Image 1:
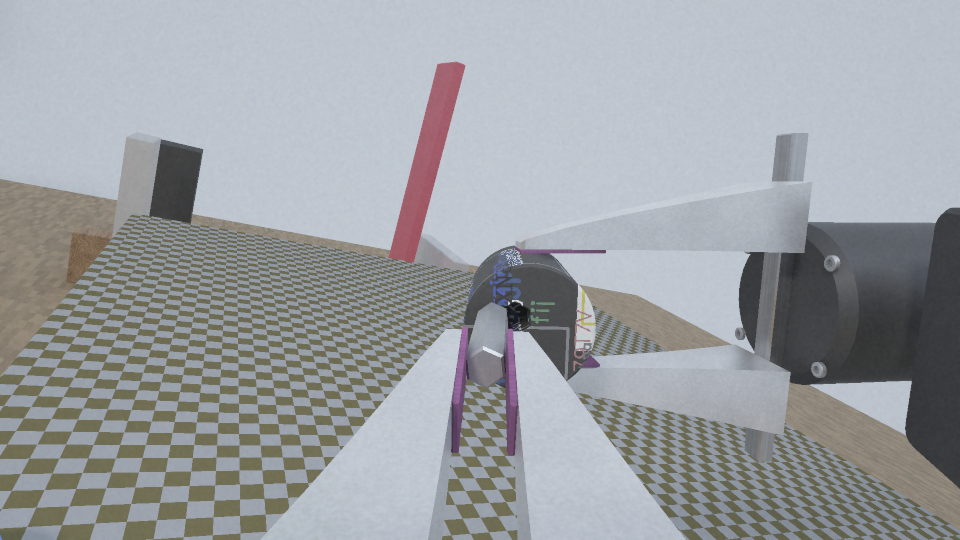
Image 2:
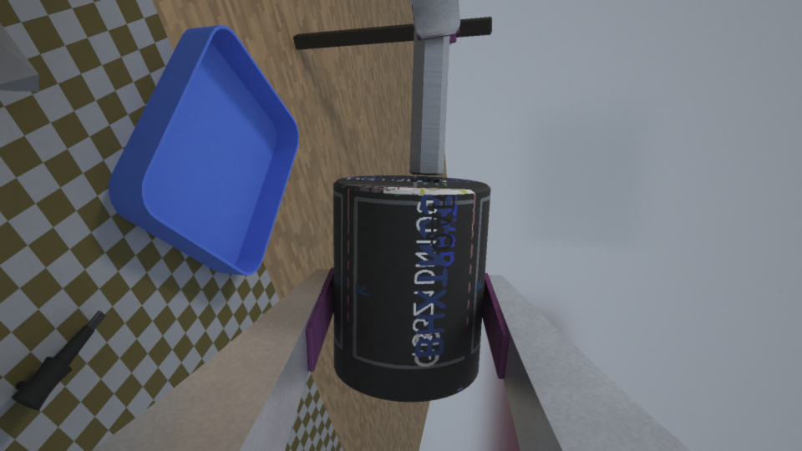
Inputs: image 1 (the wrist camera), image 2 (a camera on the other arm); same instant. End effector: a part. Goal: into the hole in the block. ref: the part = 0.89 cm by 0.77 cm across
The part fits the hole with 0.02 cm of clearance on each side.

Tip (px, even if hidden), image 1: [493, 317]
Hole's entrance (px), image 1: [515, 318]
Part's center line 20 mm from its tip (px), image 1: [489, 338]
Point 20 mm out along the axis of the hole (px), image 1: [518, 340]
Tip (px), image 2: [426, 174]
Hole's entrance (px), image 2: [425, 180]
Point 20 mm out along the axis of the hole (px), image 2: [428, 95]
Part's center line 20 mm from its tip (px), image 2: [429, 94]
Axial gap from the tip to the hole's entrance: 1.0 mm
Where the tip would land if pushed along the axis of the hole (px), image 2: [426, 178]
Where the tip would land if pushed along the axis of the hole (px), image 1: [493, 316]

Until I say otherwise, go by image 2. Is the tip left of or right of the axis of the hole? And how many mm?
0.3 mm right

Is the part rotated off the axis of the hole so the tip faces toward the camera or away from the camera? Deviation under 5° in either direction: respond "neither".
neither

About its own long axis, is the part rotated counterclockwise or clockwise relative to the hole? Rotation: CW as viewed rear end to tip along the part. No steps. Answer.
Counterclockwise

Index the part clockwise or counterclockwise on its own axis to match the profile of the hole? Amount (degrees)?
7° clockwise

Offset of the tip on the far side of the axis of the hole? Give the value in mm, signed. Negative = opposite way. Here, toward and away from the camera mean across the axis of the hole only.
6.0

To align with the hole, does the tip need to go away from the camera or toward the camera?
Toward

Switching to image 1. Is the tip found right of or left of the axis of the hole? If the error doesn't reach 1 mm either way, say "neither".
Left

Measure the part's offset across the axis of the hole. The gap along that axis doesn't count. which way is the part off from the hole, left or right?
left
